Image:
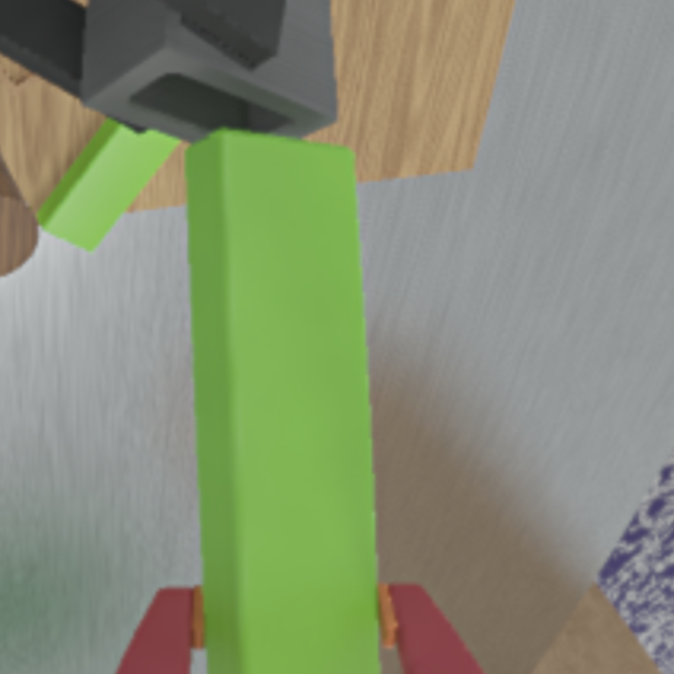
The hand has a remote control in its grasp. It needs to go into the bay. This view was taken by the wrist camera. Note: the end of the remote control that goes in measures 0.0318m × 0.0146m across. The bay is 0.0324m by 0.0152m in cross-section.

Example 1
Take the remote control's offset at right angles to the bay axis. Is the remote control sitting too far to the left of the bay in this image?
No

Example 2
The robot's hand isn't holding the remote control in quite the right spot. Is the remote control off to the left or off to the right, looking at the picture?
It's off to the right.

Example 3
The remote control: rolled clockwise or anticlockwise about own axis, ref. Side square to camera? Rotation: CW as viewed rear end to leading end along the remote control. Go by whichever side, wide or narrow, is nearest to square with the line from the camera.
clockwise

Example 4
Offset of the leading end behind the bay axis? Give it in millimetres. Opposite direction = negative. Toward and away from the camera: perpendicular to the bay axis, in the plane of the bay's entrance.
-3.4

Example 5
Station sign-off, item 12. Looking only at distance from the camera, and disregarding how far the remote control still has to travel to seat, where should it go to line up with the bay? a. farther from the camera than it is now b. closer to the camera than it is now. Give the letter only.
a

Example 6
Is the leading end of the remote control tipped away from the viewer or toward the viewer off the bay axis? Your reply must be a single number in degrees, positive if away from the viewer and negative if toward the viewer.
-10

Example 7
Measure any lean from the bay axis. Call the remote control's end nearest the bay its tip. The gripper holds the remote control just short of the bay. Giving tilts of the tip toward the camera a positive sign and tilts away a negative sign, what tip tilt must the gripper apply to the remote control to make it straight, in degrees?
-10°

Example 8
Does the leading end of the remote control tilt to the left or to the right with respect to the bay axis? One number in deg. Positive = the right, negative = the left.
-1

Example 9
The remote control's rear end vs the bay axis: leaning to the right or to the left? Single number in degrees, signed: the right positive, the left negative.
1

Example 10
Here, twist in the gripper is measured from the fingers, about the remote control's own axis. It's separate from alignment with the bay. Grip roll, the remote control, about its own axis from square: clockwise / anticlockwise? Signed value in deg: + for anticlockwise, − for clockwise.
-32

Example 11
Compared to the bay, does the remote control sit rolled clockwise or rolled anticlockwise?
anticlockwise
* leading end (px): (270, 145)
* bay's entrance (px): (212, 112)
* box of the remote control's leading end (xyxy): [188, 128, 349, 161]
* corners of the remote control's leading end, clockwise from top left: (188, 145), (221, 128), (349, 146), (312, 161)
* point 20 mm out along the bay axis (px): (213, 204)
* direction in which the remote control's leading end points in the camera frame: [-0.04, -0.99, 0.13]
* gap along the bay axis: 9.4 mm
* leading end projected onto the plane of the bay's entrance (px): (268, 103)
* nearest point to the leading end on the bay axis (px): (212, 154)
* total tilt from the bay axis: 11°
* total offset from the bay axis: 11.8 mm
